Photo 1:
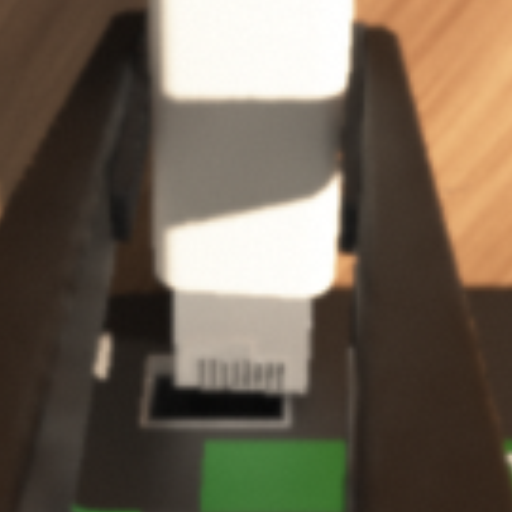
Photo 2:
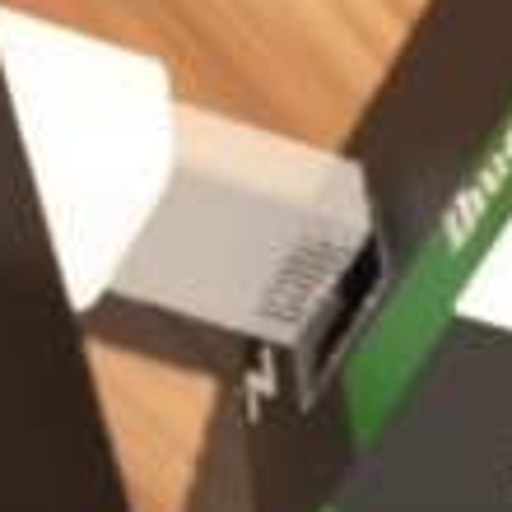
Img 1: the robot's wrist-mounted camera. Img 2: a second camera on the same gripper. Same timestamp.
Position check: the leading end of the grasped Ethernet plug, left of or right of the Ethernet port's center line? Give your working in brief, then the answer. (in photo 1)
Tip at (243, 363), Ethernet port at (217, 390)
Gap along the axis ≈ 1.8 mm
Pushed straight in, it lands at (244, 376)
Its miss has a component of 27.5 px right
Scale that way ≈ 11.03 px/mm
Offset = 27.5 / 11.03 = 2.5 mm
Answer: Right

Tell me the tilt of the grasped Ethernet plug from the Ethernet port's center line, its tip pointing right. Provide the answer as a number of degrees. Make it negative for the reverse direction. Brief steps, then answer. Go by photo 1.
Tip at (243, 363)
30 mm back along its center line: (250, 108)
If it were straight, that would be at (235, 107)
The difference has a component of 14.7 px right
At about 12.58 px/mm, that's 14.7 / 12.58 = 1.2 mm
Its rear end leans asin(1.2 / 30) = 2° that way, so its tip points left
Answer: -2

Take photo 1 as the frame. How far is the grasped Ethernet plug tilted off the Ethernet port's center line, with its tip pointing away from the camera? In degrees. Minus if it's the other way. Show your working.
If it were straight, the grasped Ethernet plug would be seen about 42° from end-on
It's seen about 42° from end-on
Its rear end leans 42 - 42 = 0°
Answer: 0

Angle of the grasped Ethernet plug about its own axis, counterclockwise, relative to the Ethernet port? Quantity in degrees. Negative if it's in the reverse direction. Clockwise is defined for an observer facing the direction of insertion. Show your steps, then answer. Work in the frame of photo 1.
Across its tip, its midline runs from (179, 359) to (307, 366)
Matched to the Ethernet port, that would run from (179, 361) to (307, 364)
So it's rolled about 2° clockwise
Answer: -2

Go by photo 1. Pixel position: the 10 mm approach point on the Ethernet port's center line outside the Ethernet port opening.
(213, 313)

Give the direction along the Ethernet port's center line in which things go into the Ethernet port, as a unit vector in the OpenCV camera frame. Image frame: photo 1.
[-0.03, 0.78, 0.63]

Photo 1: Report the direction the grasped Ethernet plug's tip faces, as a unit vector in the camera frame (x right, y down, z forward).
[-0.07, 0.77, 0.63]

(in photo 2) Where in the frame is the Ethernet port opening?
(338, 304)

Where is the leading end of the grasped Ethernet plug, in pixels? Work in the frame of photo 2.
(326, 256)

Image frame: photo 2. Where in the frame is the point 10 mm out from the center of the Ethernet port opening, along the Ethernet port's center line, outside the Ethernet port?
(203, 265)

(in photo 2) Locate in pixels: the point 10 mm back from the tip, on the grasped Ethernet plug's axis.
(193, 212)

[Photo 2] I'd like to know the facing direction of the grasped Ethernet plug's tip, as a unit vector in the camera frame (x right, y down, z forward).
[0.92, 0.31, 0.23]

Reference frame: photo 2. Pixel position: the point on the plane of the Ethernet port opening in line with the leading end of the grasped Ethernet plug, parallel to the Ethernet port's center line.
(350, 263)

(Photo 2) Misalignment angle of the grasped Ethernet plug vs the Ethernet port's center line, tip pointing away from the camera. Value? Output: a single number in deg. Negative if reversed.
+1

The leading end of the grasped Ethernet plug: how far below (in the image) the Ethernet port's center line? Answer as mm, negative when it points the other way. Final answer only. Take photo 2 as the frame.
-2.9
